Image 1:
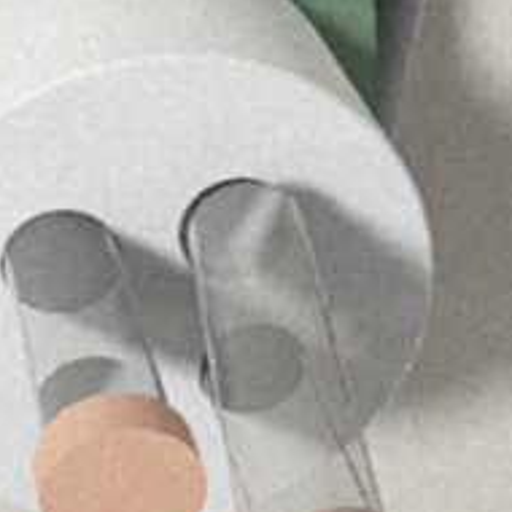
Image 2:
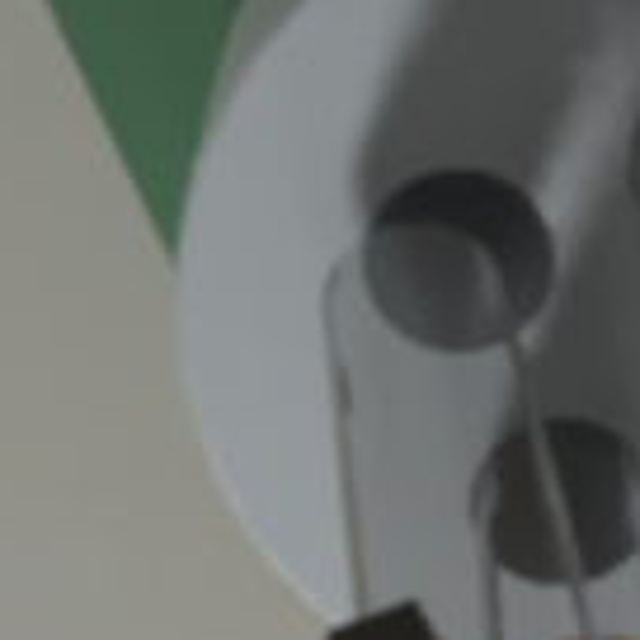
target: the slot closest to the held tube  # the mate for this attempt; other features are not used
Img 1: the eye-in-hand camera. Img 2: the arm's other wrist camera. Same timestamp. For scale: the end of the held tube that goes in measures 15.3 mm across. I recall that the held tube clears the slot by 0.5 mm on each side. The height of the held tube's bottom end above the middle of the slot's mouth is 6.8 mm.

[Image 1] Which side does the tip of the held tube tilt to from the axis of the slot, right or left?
right

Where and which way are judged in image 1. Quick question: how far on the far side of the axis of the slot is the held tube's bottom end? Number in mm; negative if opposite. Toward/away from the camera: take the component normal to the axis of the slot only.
-3.9

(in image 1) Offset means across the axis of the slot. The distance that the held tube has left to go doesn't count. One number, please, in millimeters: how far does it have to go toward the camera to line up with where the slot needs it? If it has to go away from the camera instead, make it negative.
-3.9 mm
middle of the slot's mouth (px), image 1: (236,230)
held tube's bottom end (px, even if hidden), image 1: (246,228)
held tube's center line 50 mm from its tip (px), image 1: (301,476)
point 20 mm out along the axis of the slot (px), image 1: (271,307)
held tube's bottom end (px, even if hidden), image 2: (413,305)
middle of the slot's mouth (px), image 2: (459,262)
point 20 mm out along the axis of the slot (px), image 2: (464,346)
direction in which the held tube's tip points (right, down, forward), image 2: [-0.13, -0.52, 0.85]
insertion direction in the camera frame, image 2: [-0.06, -0.44, 0.90]
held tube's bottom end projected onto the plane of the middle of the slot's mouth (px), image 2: (413,277)
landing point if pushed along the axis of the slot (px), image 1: (235,204)

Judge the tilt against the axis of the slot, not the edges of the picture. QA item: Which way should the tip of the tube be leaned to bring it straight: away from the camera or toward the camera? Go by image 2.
The tip should be leaned 5° away from the camera.
